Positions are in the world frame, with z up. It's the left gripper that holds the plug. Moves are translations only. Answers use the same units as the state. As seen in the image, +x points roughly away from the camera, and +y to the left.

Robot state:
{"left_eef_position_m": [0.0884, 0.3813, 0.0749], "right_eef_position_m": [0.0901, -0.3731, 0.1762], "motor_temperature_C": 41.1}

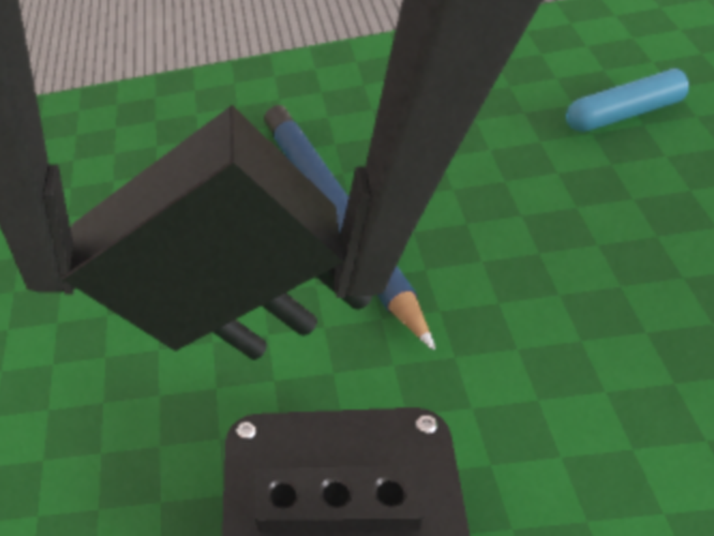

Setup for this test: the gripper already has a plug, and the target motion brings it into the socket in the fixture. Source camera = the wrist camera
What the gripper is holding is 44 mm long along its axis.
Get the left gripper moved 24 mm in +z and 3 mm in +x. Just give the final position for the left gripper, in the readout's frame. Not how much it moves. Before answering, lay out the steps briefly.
Now at [0.0884, 0.3813, 0.0749]
Move by [0.0030, 0.0000, 0.0240]
x: 0.0884 + 0.0030 = 0.0914
y: 0.3813 + 0.0000 = 0.3813
z: 0.0749 + 0.0240 = 0.0989
Answer: [0.0914, 0.3813, 0.0989]
